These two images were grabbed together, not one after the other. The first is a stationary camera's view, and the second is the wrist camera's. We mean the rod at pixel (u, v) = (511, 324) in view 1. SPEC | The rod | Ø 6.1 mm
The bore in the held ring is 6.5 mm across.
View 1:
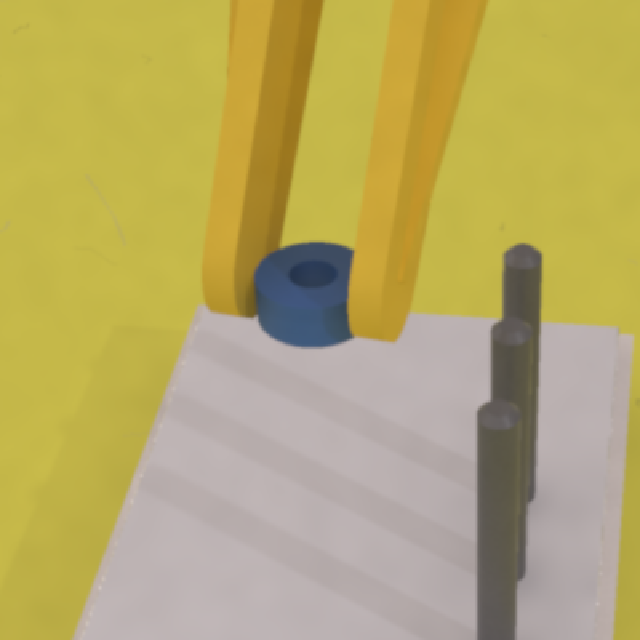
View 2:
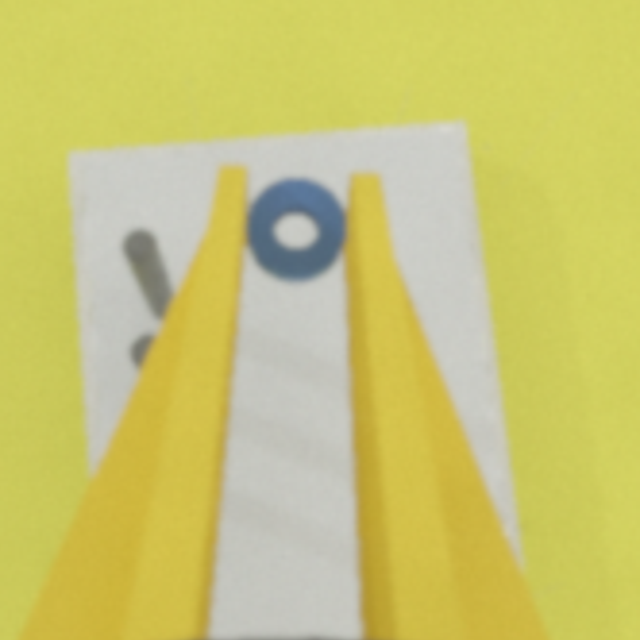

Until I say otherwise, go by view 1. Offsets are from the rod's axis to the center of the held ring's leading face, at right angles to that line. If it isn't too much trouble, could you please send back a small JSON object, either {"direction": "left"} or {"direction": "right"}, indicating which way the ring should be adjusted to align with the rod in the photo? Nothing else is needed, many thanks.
{"direction": "right"}
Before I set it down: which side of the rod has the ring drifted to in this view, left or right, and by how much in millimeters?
Left, 27 millimeters
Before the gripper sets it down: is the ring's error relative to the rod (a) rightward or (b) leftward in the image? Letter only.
b
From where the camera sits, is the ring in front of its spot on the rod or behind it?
in front
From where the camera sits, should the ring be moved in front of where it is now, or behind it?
behind
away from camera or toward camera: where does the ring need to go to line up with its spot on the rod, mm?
away from camera, 10 mm
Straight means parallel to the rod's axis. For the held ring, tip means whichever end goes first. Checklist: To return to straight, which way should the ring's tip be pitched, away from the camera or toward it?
The tip should be pitched 3° away from the camera.
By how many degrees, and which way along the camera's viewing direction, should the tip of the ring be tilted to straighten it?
3° away from the camera
